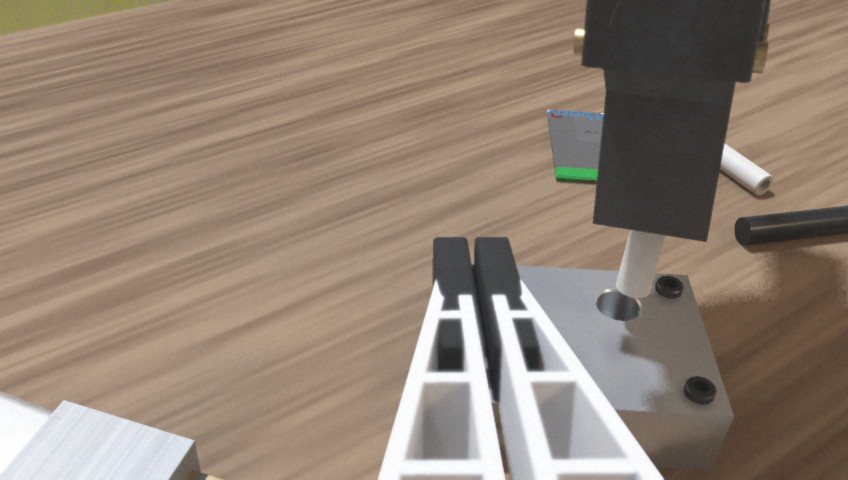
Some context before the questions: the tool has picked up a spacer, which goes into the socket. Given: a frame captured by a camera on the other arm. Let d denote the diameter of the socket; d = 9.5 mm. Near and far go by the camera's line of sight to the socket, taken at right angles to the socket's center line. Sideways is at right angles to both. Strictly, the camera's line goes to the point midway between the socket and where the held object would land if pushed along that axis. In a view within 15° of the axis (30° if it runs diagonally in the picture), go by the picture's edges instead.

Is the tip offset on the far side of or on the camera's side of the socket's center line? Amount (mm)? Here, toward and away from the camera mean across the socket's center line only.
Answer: 4 mm to the camera's side
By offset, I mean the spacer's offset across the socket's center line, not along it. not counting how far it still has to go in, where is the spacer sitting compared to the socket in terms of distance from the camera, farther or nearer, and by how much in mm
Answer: nearer, 4 mm
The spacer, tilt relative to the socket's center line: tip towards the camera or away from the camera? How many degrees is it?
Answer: 5° towards
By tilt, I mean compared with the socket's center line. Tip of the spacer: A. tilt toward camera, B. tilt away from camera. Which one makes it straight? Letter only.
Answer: B
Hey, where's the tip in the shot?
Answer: (632, 287)
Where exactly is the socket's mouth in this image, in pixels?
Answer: (618, 304)
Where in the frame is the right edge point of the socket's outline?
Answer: (640, 310)
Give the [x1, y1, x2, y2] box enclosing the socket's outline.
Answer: [596, 290, 640, 319]
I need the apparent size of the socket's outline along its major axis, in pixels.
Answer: 44
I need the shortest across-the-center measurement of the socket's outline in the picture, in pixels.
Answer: 28
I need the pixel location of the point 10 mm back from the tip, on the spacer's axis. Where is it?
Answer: (643, 248)
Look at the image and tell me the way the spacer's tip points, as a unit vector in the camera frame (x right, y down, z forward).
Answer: [-0.07, 0.82, 0.56]
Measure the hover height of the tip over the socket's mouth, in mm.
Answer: 9
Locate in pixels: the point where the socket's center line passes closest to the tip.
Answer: (626, 272)
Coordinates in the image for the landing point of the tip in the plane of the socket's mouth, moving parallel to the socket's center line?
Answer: (624, 319)
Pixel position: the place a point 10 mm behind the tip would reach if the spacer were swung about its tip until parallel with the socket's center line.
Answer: (643, 250)
